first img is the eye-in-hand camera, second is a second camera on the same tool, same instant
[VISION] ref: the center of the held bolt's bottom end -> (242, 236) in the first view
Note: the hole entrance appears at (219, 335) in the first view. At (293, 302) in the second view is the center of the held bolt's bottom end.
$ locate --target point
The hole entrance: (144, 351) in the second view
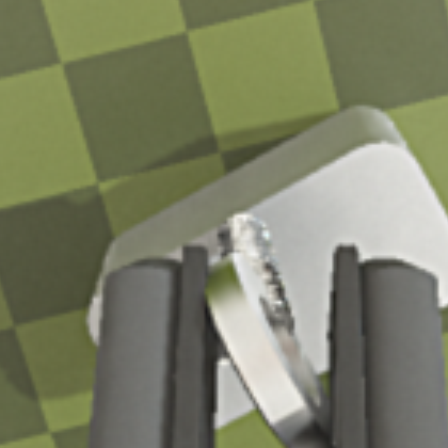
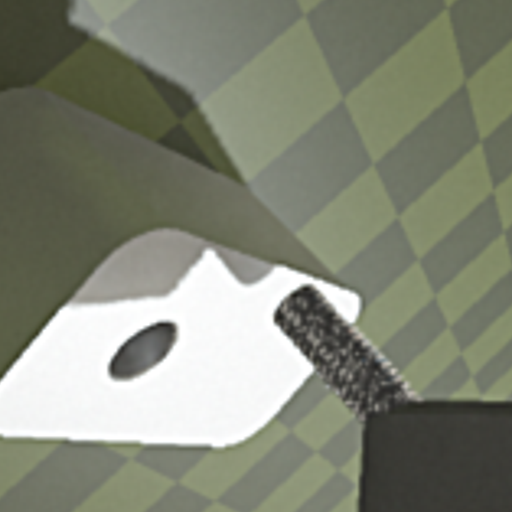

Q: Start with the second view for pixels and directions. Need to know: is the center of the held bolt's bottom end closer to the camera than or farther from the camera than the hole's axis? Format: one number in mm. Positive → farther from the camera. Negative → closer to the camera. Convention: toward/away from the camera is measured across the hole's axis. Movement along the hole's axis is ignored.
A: 4.8
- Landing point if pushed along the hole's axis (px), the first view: (242, 227)
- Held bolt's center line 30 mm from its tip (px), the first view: (278, 383)
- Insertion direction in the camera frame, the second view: [-0.69, -0.65, 0.32]
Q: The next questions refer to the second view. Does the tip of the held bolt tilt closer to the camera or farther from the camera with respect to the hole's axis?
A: Closer
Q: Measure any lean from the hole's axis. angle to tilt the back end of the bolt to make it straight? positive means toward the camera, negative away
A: +4°
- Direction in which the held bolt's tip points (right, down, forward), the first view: [-0.13, -0.25, 0.96]
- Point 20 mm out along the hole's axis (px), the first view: (217, 436)
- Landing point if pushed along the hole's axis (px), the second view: (271, 279)
